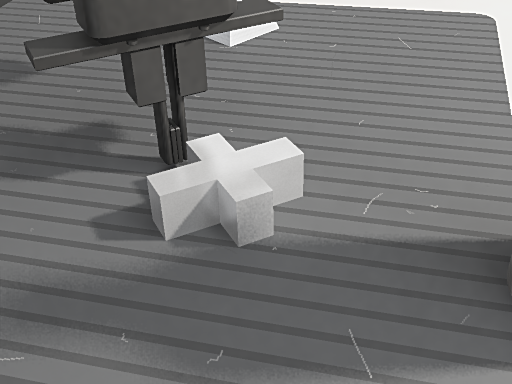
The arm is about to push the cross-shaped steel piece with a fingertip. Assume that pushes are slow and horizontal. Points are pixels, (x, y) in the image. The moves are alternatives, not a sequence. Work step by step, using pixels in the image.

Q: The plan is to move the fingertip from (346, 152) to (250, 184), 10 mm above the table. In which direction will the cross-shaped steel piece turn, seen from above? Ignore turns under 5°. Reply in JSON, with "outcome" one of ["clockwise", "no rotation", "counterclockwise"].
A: Center of mass: (228, 186)
Looking along the push, its line passes 1 mm left of the center of mass.
That leaves almost no lever to turn it.
Answer: {"outcome": "no rotation"}

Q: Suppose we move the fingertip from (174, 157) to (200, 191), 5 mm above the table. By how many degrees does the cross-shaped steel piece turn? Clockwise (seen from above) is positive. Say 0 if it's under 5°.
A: Center of mass: (228, 186)
Looking along the push, its line passes 9 mm right of the center of mass.
Pushing on the right turns it counterclockwise.
Answer: -9

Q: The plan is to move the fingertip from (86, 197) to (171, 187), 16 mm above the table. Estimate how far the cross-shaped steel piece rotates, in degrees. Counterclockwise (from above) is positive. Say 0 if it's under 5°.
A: Center of mass: (228, 186)
The line of the push goes through the center of mass.
That leaves almost no lever to turn it.
Answer: 0
